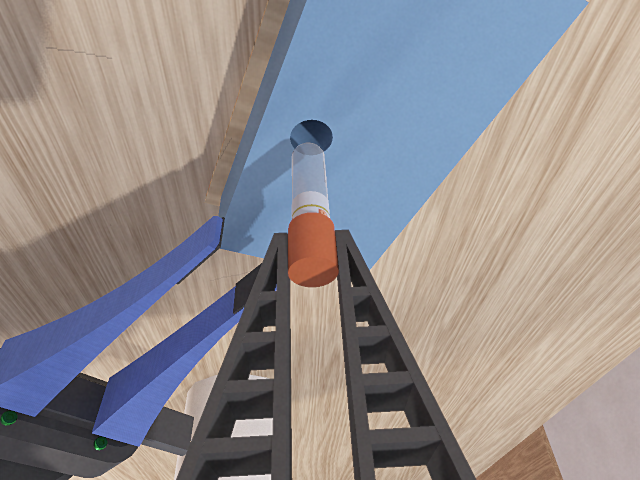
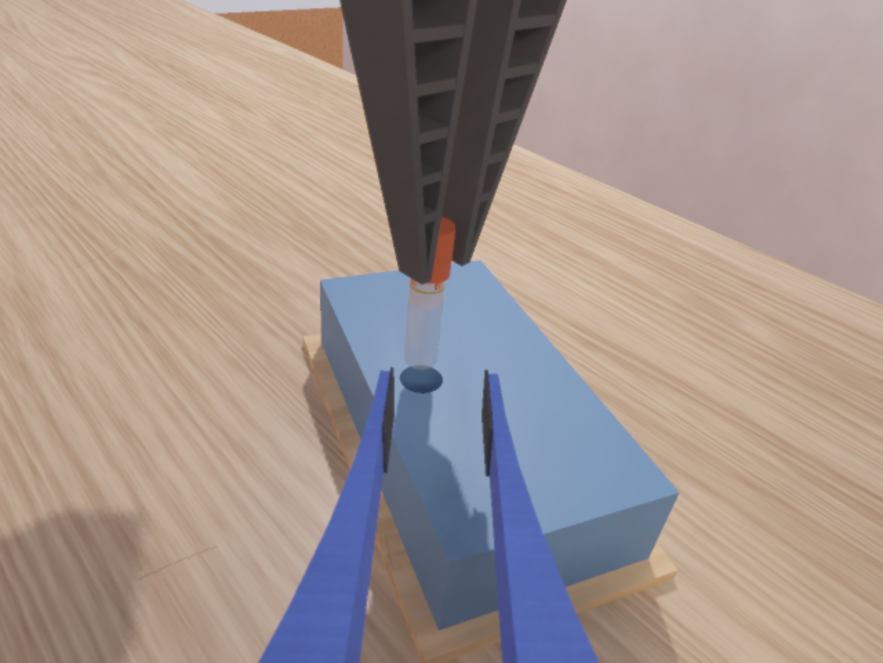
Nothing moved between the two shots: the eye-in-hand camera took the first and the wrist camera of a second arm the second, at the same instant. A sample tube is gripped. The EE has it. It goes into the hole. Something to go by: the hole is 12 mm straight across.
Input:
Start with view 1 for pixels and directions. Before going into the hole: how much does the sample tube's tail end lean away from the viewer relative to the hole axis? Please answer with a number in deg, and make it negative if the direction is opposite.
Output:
0

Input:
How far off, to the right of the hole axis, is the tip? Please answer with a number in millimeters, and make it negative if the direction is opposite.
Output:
-1

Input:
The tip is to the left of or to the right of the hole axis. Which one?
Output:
Left

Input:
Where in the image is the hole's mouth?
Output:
(311, 138)

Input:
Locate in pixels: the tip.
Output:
(308, 154)

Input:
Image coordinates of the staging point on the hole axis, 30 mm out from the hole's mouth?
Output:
(315, 214)

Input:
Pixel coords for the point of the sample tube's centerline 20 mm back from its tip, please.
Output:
(310, 206)

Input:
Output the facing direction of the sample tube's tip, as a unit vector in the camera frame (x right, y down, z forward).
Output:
[-0.05, -0.75, 0.66]

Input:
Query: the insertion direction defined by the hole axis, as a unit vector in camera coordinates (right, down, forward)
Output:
[-0.05, -0.75, 0.66]

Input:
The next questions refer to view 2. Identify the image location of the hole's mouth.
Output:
(421, 378)

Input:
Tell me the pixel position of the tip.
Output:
(420, 360)

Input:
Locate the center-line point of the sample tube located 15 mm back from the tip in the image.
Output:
(424, 314)

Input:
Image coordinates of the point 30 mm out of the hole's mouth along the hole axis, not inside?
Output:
(430, 286)

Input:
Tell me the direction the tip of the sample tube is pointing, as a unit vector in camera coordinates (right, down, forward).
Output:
[-0.09, 0.81, 0.58]

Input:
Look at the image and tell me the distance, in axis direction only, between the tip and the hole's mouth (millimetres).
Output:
7

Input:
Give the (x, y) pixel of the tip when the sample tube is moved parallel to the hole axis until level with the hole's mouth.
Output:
(418, 380)

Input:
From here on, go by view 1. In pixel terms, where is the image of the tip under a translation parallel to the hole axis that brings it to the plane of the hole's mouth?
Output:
(307, 138)
